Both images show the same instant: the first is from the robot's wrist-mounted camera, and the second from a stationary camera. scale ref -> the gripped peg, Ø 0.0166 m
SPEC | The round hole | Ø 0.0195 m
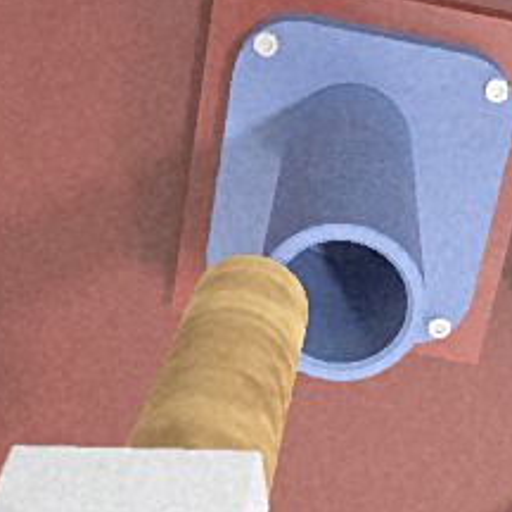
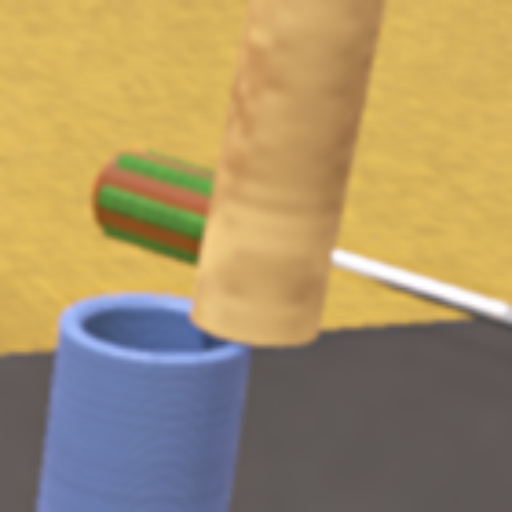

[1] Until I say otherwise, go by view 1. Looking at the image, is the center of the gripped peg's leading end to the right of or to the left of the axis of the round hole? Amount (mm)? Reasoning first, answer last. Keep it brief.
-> Leading end at x=250, y=308, round hole at x=340, y=305
Gap along the axis ≈ 0.5 mm
Pushed straight in, it lands at x=250, y=307
Its miss has a component of 88.5 px left
Scale that way ≈ 7.01 px/mm
Offset = 88.5 / 7.01 = 12.6 mm
=> Left, 12.6 mm
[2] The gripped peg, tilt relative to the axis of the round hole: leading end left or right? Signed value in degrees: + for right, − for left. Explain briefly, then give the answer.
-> Leading end at x=250, y=308
30 mm back along its center line: x=216, y=412
If it were straight, that would be at x=228, y=414
The difference has a component of 11.7 px left
At about 8.36 px/mm, that's 11.7 / 8.36 = 1.4 mm
Its back end leans asin(1.4 / 30) = 3° that way, so its leading end points right
=> 3
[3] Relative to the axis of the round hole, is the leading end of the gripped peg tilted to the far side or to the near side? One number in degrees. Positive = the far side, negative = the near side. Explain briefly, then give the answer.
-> If it were straight, the gripped peg would be seen about 26° from end-on
It's seen about 26° from end-on
Its back end leans 26 - 26 = 0°
=> 0
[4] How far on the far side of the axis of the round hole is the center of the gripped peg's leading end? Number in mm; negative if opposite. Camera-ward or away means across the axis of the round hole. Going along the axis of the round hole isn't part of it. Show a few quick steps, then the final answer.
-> View 1: leading end at x=250, y=308, round hole at x=340, y=305
View 2: leading end at x=254, y=322, round hole at x=156, y=325
Let g be the gap along the axis, d the offset away from view 1's camera, and s the offset to the right in view 1
s ≈ -12.6 mm
In view 1 it looks 1.1 mm out along the axis: 0.42 g + 0.9 d + 0.08 s = 1.1
In view 2 it looks 1.7 mm out along the axis: 0.94 g + 0.34 d - 0.04 s = 1.7
Solving: g = 0.5 mm, d = 2.1 mm
=> 2.1
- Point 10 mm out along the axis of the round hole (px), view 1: x=338, y=336
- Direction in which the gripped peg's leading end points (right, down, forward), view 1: [0.02, -0.43, 0.90]
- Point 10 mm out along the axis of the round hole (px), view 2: x=166, y=253
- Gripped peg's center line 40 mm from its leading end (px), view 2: x=312, y=25
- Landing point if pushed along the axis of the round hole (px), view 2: x=253, y=326
